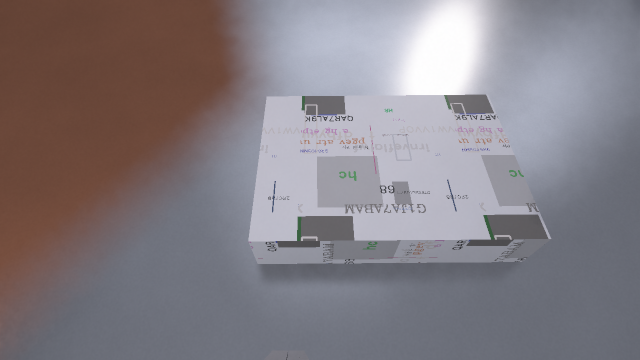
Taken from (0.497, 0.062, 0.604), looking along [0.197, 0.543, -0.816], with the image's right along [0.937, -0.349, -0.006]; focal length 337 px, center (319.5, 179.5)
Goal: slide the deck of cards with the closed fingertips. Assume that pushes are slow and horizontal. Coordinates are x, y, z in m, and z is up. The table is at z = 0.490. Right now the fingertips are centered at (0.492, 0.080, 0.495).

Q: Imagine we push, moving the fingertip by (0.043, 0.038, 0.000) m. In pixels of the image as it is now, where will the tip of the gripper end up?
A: (368, 207)

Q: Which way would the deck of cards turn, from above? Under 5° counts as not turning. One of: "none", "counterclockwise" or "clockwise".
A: none

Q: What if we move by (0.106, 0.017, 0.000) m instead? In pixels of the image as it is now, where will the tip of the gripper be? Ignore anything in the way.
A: (540, 202)

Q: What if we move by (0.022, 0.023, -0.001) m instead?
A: (328, 262)

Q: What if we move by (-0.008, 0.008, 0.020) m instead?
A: (242, 324)
